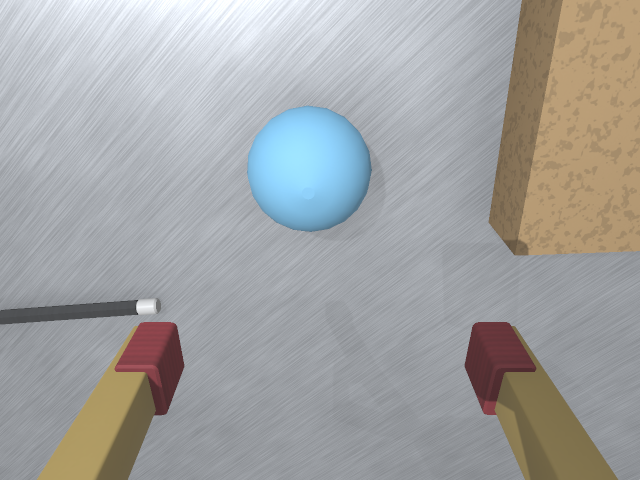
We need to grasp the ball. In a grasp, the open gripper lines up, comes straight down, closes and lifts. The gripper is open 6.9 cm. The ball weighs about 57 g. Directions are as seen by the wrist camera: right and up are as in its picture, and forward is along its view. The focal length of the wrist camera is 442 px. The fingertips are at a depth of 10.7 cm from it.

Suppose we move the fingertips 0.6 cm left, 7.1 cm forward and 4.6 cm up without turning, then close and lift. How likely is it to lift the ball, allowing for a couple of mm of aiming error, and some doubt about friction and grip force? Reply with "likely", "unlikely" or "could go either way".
unlikely

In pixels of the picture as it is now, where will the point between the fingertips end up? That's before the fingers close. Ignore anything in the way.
(308, 187)

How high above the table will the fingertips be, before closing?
5.6 cm

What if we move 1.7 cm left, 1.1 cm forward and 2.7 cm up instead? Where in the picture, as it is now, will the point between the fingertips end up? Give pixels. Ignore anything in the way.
(260, 234)

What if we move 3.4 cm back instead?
(326, 391)

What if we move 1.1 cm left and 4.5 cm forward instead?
(292, 315)

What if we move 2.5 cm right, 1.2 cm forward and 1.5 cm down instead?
(419, 391)

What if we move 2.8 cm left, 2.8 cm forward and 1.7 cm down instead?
(232, 377)

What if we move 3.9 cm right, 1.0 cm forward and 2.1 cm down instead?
(472, 416)

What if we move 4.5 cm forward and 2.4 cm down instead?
(323, 383)

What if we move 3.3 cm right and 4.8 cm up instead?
(461, 145)
